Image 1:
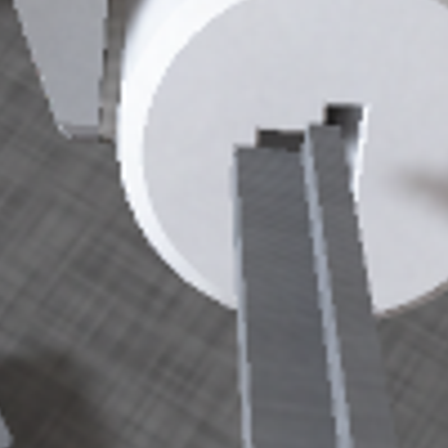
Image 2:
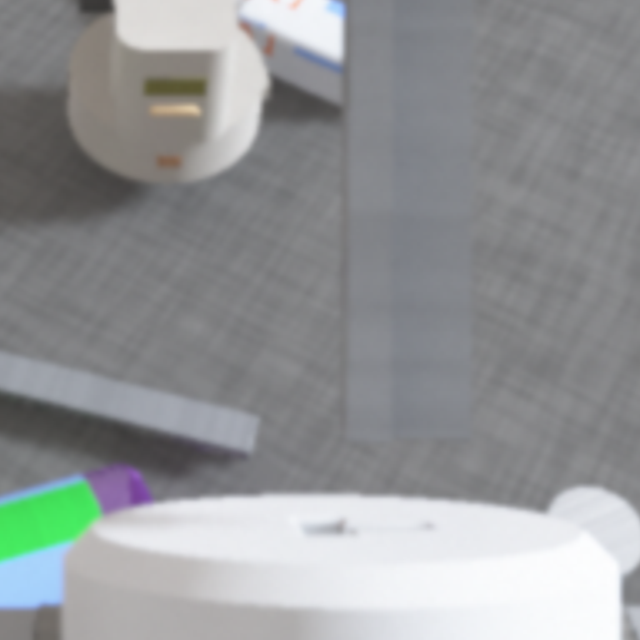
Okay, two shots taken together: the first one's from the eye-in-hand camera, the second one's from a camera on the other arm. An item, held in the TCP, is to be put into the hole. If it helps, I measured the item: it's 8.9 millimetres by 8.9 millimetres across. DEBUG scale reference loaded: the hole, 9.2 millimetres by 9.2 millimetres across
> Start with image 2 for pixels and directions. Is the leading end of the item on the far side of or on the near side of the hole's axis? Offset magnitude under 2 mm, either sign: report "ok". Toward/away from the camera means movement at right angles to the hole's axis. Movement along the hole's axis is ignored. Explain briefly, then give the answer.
Image 2: leading end at (405, 437), hole at (363, 525)
Image 1: leading end at (282, 164), hole at (308, 150)
Let g be the gap along the axis, d the offset away from image 2's camera, and s the offset to the right in image 2
s ≈ 3.0 mm
In image 2 it looks 6.2 mm out along the axis: 0.99 g + 0.14 d = 6.2
In image 1 it looks 0.9 mm out along the axis: 0.44 g + 0.83 d - 0.35 s = 0.9
Solving: g = 6.4 mm, d = -1.0 mm
Final answer: ok

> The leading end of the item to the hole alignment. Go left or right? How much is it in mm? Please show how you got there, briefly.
Leading end at (405, 437), hole at (363, 525)
Gap along the axis ≈ 6.4 mm
Pushed straight in, it lands at (406, 528)
Its miss has a component of 43.0 px right
Scale that way ≈ 14.13 px/mm
Offset = 43.0 / 14.13 = 3.0 mm
Final answer: Left, 3.0 mm

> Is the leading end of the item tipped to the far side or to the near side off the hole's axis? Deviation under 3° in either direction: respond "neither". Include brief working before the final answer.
If it were straight, the item would be seen about 85° from end-on
It's seen about 85° from end-on
Its rear end leans 85 - 85 = 0°
Final answer: neither

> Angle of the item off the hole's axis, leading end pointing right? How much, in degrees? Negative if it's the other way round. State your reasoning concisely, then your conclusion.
Leading end at (405, 437)
20 mm back along its center line: (407, 160)
If it were straight, that would be at (402, 160)
The difference has a component of 4.3 px right
At about 14.01 px/mm, that's 4.3 / 14.01 = 0.3 mm
Its rear end leans asin(0.3 / 20) = 1° that way, so its leading end points left
Final answer: -1
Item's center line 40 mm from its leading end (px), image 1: (308, 411)
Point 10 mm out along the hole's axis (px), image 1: (316, 200)
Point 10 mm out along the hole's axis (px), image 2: (362, 386)
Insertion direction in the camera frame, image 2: [0.00, 1.00, -0.07]
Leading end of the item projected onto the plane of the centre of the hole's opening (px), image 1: (278, 133)
